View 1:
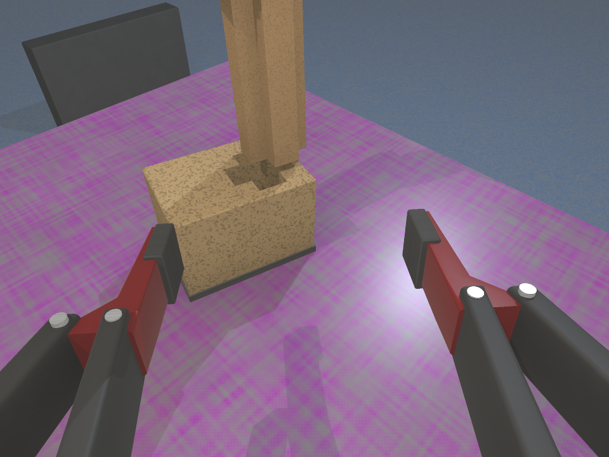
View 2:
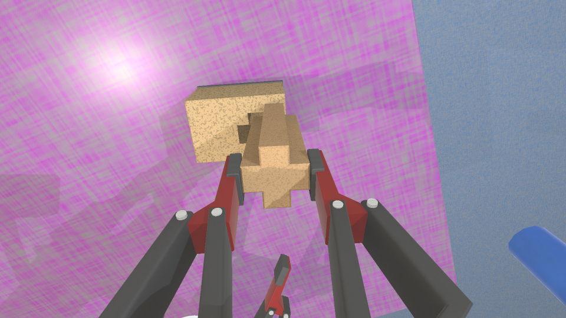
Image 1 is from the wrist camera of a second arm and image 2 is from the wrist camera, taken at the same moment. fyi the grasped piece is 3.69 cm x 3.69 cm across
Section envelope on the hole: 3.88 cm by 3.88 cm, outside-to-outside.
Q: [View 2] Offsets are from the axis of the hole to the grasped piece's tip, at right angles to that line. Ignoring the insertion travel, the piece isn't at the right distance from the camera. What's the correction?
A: Move it farther from the camera.

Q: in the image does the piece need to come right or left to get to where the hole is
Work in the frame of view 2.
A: left

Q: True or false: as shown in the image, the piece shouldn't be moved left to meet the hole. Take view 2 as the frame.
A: False

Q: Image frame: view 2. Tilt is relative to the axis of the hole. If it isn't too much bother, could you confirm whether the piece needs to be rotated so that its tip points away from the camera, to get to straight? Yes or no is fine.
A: No

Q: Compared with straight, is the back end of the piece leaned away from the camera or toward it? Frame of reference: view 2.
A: Toward the camera

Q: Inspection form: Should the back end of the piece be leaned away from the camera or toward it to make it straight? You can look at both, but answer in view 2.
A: The back end should be leaned 2.5° away from the camera.
